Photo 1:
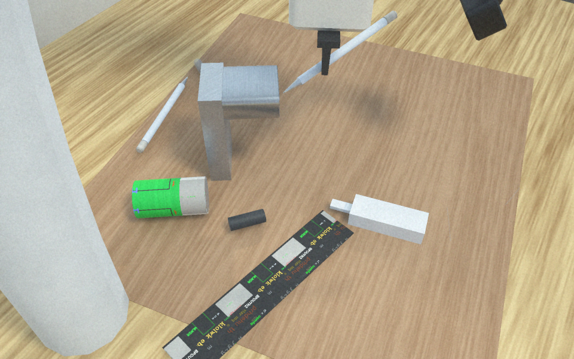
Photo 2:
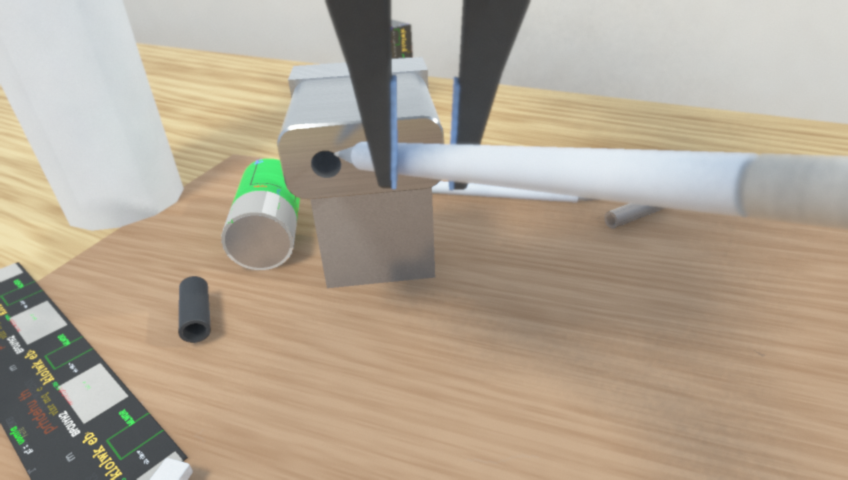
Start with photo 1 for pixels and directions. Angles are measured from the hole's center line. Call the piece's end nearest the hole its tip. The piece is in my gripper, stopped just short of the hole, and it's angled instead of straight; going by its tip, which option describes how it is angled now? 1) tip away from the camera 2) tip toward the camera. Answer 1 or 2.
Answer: 2
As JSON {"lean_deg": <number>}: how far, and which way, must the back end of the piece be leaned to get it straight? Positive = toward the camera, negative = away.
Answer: {"lean_deg": 14}
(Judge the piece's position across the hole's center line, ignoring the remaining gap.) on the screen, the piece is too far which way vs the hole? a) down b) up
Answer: b
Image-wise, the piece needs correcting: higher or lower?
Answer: Lower
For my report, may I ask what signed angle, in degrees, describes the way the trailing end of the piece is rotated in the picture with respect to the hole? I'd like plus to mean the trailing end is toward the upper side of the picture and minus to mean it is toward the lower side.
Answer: +32°
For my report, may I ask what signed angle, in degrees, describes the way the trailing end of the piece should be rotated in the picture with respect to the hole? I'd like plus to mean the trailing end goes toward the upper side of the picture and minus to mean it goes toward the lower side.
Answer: -32°
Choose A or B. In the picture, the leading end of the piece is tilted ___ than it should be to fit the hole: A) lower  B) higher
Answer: A
